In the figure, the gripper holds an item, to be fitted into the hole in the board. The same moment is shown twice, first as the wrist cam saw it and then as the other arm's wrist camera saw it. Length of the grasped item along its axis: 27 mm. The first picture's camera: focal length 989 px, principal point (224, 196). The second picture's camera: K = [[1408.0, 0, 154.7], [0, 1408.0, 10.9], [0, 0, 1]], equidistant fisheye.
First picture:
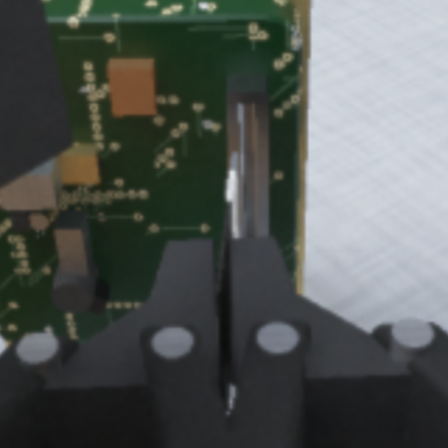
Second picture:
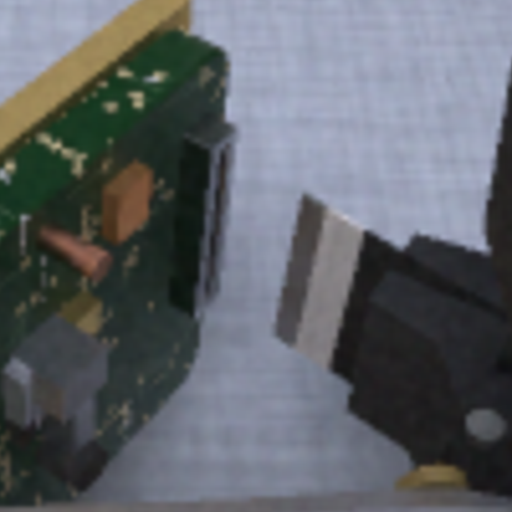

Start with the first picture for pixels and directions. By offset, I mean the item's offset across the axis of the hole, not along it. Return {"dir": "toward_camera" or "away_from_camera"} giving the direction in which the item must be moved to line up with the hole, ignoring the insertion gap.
{"dir": "away_from_camera"}
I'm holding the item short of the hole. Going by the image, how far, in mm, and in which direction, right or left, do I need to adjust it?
1.6 mm, right
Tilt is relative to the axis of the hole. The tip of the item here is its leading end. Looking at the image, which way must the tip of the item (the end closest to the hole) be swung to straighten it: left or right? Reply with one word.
left
